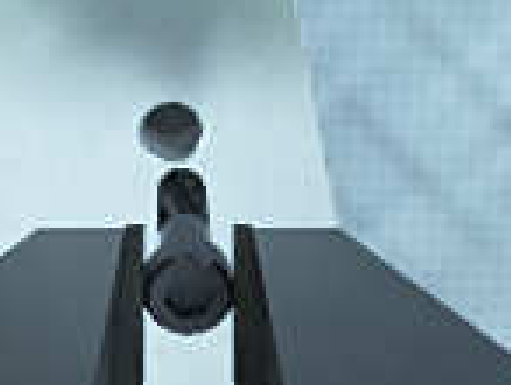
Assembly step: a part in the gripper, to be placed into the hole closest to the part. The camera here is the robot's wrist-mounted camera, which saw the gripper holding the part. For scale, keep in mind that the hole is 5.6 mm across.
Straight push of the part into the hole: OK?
Yes. It's lined up and straight, so push it straight in.
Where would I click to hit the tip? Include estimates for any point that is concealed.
(181, 188)
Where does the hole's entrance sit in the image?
(171, 132)
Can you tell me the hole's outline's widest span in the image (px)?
63
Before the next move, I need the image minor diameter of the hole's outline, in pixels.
58
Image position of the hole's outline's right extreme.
(202, 130)
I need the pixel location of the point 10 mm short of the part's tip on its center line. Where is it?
(185, 240)
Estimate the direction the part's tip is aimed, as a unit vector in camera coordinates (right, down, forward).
[-0.03, -0.27, 0.96]
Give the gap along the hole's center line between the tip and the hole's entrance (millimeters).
13
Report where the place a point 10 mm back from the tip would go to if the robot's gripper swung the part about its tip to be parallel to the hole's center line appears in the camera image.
(185, 240)
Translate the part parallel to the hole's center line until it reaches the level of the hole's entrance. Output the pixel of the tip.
(177, 131)
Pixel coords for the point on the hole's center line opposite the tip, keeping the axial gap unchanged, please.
(175, 190)
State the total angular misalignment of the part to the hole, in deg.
0
